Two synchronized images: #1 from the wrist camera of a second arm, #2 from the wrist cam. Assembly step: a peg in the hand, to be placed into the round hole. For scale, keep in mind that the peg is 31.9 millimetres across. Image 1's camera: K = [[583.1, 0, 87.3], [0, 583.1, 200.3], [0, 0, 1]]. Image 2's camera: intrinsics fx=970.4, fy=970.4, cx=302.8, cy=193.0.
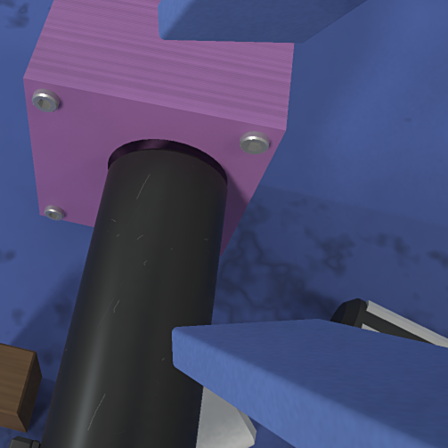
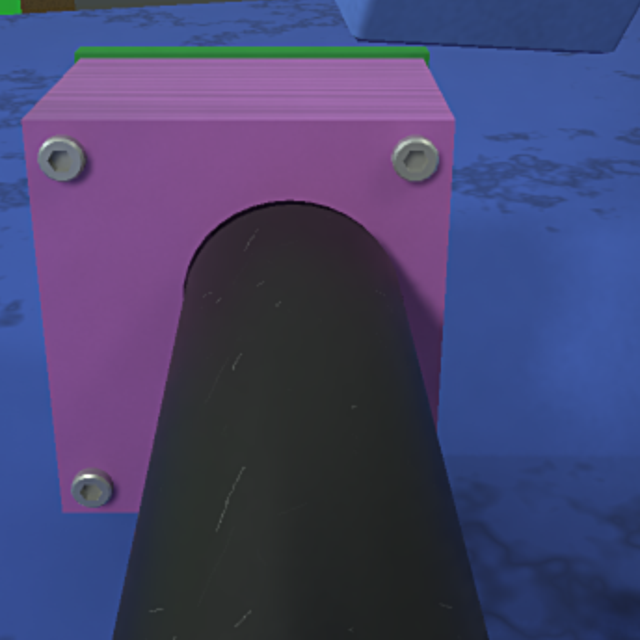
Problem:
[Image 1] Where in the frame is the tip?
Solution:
x=167, y=179
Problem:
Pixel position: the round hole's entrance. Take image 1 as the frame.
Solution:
x=166, y=176
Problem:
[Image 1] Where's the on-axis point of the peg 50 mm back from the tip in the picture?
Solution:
x=133, y=363
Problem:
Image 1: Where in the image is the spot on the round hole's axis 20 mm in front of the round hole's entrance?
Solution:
x=152, y=241
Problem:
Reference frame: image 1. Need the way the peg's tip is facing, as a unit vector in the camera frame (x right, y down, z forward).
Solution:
[0.22, -0.85, 0.48]
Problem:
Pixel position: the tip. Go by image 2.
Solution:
x=292, y=299
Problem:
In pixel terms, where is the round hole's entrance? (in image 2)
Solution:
x=290, y=300
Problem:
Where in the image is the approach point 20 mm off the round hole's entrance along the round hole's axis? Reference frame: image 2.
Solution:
x=288, y=369
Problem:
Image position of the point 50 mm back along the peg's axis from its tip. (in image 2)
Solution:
x=297, y=525
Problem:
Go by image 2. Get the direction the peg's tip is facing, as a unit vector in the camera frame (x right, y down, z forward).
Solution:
[-0.02, -0.36, 0.93]
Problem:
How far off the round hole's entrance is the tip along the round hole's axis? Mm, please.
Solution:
2 mm
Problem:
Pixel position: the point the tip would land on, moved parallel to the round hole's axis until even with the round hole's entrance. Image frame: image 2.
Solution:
x=293, y=294
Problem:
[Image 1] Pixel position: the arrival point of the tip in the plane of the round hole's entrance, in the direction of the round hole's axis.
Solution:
x=168, y=174
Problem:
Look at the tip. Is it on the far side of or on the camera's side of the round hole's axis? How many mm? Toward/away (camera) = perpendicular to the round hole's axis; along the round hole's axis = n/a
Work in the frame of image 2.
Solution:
Camera's side, 1 mm
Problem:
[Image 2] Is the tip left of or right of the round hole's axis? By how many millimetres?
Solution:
0 mm
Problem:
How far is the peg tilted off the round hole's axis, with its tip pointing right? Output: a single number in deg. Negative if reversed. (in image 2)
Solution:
-1
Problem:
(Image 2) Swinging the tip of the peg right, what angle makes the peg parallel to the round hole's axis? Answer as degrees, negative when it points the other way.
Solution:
1
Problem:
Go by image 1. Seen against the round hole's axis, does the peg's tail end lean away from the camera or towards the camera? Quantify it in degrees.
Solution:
0°
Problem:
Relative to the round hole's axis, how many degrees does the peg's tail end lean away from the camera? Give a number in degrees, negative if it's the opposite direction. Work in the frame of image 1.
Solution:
0
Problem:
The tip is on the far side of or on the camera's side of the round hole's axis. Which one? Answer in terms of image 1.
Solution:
Camera's side
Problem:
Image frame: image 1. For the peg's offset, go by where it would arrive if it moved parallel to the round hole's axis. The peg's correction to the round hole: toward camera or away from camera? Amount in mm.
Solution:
Away from camera, 1 mm.
